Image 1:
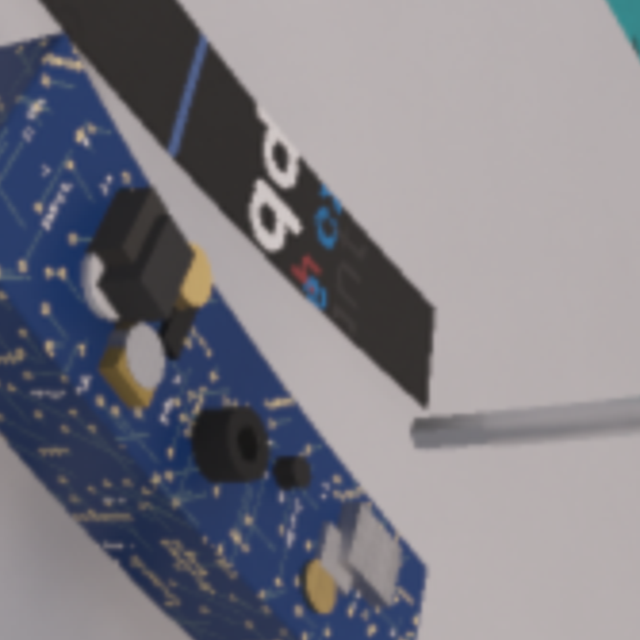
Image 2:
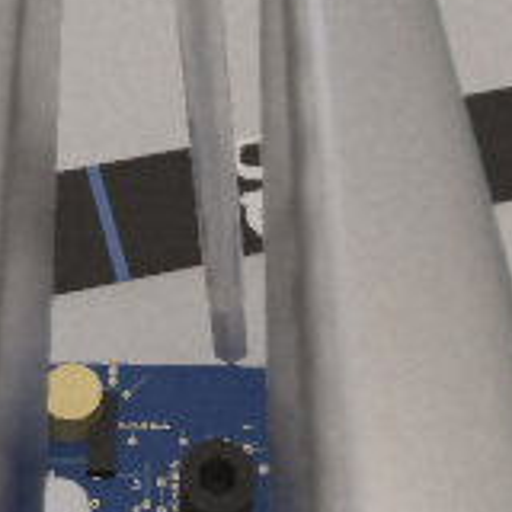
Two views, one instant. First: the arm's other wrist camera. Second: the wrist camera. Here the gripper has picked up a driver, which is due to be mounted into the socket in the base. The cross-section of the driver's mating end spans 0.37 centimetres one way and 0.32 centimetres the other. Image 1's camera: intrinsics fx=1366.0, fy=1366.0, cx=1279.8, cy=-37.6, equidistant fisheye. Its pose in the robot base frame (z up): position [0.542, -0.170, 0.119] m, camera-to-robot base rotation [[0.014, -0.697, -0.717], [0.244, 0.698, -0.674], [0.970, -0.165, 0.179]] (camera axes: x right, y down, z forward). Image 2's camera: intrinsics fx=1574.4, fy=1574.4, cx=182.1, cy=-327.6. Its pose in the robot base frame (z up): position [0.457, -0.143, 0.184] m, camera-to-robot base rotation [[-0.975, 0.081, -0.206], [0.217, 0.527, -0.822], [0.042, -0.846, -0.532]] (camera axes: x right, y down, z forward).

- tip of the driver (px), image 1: [418, 434]
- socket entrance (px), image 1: [249, 443]
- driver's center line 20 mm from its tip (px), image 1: [575, 421]
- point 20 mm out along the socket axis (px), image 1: [396, 431]
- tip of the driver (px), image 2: [230, 348]
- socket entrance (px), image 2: [218, 475]
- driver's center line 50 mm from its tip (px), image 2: [200, 22]
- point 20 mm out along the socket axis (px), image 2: [229, 359]
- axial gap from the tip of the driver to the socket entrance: 23 mm
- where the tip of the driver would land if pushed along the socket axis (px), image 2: [218, 483]
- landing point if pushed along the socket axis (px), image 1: [246, 449]

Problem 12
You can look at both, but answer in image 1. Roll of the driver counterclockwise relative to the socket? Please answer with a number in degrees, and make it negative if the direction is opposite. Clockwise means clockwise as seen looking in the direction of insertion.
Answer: 0

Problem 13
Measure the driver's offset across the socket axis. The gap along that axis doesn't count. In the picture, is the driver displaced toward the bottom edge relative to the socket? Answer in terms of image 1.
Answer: Yes

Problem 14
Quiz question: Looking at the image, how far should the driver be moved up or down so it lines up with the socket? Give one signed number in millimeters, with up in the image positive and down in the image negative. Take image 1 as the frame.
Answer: +1 mm

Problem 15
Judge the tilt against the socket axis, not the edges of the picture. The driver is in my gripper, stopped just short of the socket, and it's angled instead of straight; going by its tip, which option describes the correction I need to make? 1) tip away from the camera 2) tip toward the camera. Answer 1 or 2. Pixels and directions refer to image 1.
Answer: 2
